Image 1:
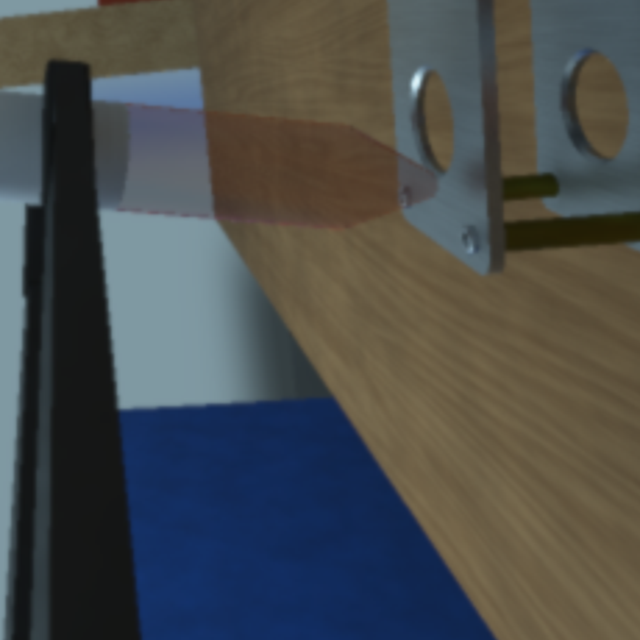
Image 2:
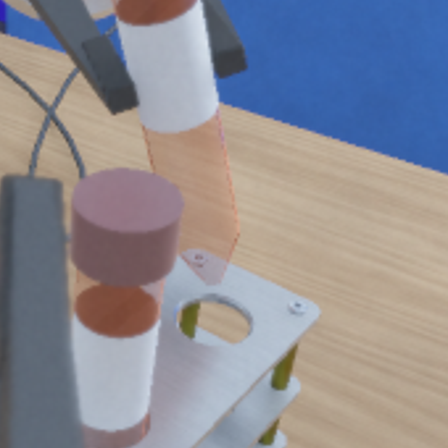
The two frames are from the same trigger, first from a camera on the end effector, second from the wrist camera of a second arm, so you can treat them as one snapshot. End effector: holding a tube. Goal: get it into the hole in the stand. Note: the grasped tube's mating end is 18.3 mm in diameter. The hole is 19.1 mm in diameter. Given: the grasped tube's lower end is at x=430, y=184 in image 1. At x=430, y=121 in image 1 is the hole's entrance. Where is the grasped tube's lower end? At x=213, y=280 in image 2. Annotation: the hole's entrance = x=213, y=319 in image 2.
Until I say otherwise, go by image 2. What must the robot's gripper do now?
Swing the tube's back end 14.9° right and 6.6° farther from the camera, pivoting on its tip. Move the tube 2 mm right and 12 mm closer to the camera. Then push it straight in.
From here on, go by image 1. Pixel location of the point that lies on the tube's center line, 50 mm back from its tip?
x=153, y=159
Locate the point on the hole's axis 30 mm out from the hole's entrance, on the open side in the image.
x=264, y=136
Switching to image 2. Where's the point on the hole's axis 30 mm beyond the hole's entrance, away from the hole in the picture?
x=229, y=226
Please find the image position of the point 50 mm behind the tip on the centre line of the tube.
x=182, y=129
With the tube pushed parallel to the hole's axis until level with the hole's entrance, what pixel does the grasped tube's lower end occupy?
x=211, y=288
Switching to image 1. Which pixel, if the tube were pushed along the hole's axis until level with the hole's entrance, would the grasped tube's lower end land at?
x=449, y=183
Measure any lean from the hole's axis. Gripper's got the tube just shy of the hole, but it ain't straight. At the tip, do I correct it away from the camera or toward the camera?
Toward
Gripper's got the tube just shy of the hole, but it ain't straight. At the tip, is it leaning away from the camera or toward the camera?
Away
